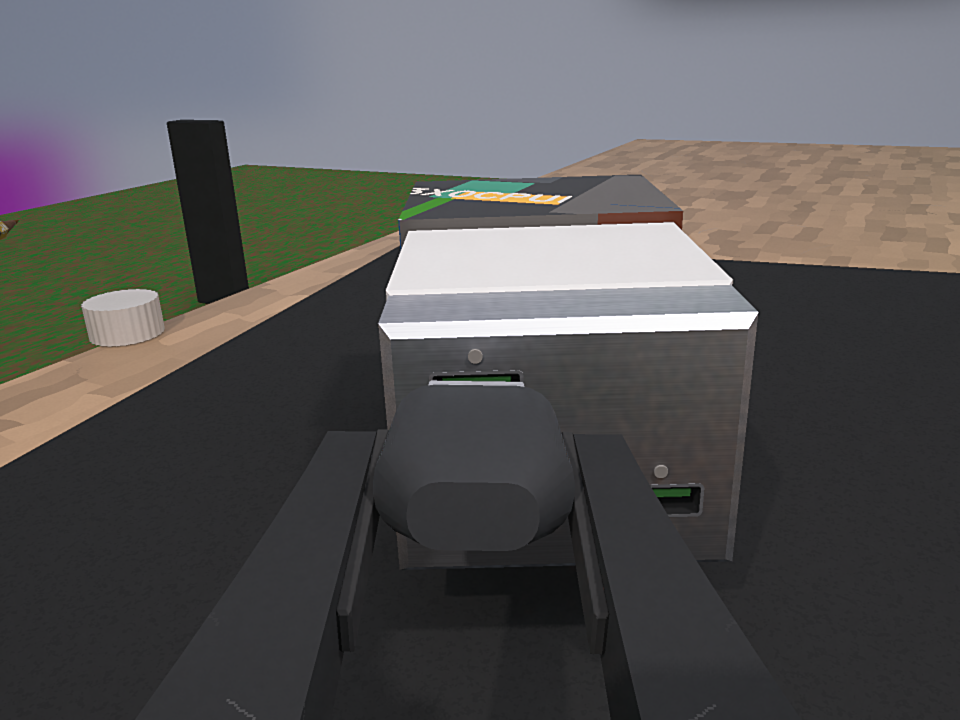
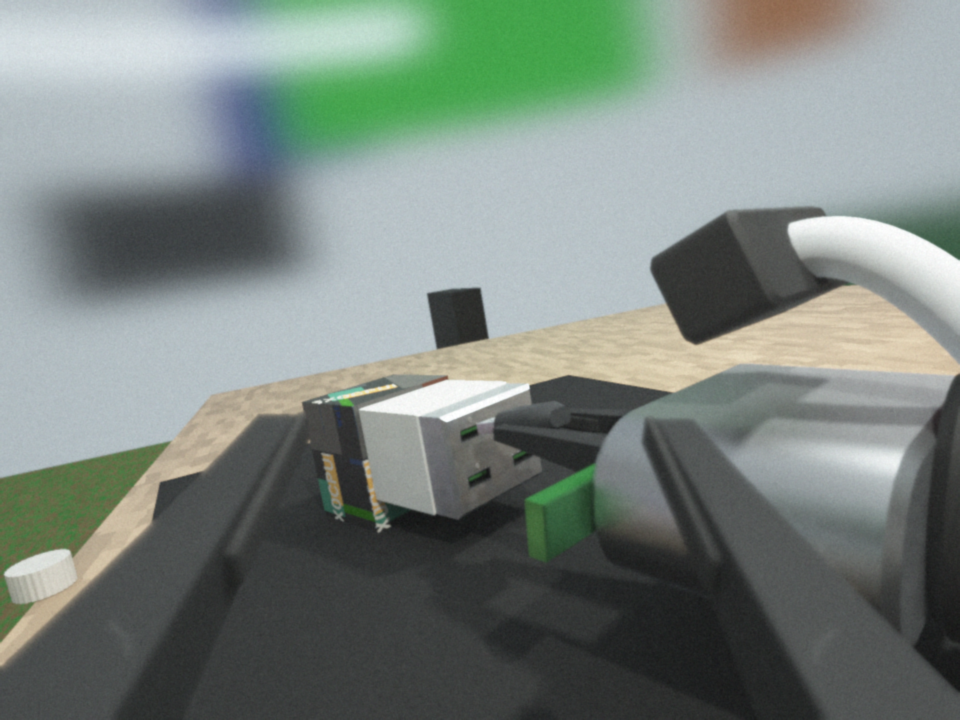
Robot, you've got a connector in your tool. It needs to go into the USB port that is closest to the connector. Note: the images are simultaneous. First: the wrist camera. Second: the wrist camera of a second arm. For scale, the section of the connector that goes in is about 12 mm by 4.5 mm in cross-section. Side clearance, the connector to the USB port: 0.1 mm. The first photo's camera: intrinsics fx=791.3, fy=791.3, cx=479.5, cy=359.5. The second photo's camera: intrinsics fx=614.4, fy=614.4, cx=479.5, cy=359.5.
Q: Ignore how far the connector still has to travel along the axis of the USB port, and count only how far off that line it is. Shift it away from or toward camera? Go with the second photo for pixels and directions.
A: Away
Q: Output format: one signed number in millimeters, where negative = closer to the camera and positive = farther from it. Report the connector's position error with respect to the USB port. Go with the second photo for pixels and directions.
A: -1
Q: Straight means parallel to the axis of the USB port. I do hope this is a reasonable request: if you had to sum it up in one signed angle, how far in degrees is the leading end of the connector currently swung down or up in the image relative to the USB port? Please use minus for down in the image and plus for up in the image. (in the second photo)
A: -9°
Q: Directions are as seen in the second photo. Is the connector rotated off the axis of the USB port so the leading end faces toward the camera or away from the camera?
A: Away
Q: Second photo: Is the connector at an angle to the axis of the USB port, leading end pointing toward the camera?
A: No
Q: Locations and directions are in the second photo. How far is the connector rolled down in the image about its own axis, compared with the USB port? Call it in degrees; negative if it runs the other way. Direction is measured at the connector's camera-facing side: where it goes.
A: -3
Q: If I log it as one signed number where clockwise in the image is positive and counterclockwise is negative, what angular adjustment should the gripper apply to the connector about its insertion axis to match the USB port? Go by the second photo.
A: -3°
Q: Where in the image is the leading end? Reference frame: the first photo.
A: (476, 397)
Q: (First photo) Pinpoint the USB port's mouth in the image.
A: (476, 389)
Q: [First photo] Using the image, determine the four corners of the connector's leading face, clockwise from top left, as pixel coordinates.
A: (429, 380), (523, 381), (522, 415), (429, 414)
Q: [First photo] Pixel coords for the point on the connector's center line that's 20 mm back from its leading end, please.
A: (474, 450)
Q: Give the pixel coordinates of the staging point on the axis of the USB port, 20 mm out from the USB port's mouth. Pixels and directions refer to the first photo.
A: (475, 460)
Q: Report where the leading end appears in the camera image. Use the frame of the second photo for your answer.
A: (488, 425)
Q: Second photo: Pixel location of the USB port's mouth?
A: (471, 432)
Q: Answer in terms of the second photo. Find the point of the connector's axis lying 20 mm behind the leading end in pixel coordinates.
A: (525, 421)
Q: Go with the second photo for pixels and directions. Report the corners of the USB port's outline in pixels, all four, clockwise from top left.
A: (459, 431), (481, 422), (483, 433), (461, 442)
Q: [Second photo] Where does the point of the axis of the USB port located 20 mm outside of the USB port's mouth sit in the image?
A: (508, 436)
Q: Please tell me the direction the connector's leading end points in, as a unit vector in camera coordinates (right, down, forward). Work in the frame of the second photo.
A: [-0.67, 0.16, 0.73]
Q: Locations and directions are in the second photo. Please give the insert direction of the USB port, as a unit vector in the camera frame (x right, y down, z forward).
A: [-0.70, 0.01, 0.72]
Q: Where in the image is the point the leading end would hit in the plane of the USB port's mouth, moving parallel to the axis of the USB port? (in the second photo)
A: (470, 424)
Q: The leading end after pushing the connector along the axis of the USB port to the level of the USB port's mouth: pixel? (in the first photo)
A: (476, 367)
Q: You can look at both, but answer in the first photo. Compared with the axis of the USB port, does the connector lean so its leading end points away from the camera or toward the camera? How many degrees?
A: Away, 9°
